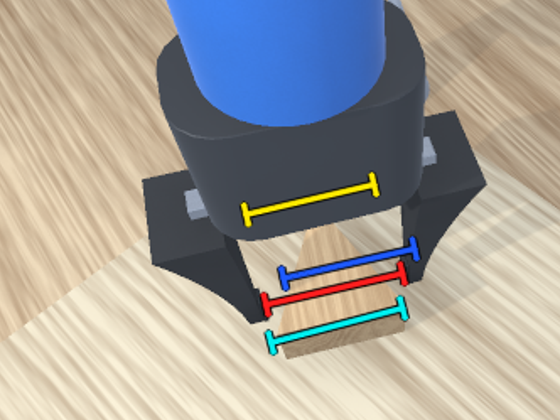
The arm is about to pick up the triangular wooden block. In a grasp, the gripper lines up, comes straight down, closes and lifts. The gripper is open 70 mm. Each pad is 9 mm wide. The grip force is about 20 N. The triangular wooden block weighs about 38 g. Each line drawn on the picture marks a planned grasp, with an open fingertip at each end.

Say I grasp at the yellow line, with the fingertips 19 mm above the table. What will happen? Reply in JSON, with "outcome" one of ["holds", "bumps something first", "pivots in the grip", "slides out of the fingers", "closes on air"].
{"outcome": "closes on air"}
